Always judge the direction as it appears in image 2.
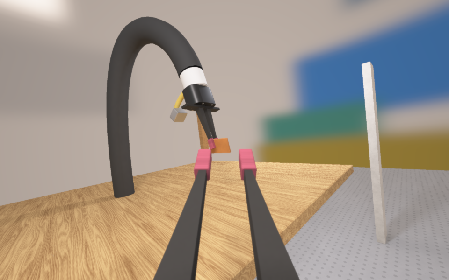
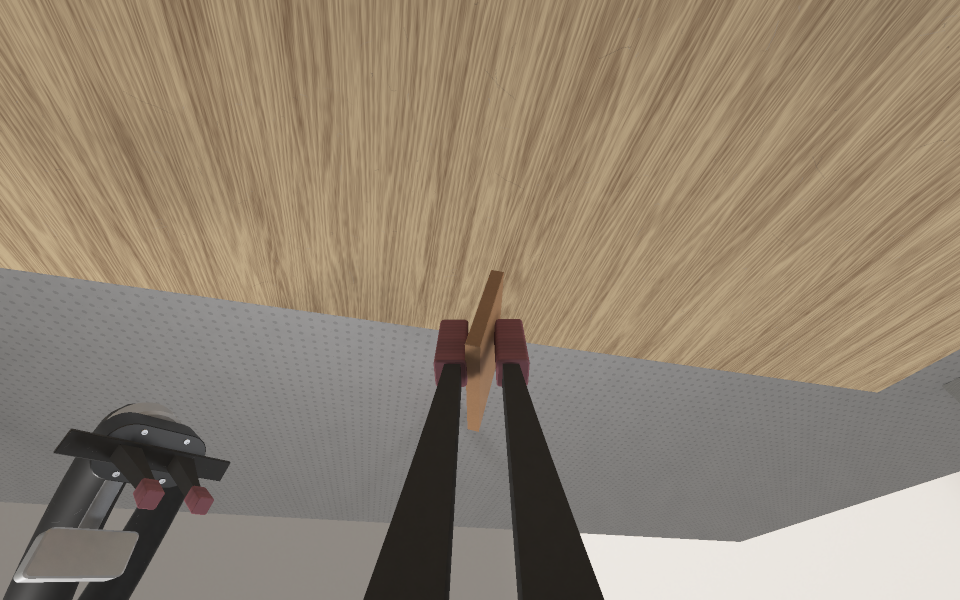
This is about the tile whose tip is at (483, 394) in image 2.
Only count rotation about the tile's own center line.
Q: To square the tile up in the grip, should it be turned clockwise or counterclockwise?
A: counterclockwise
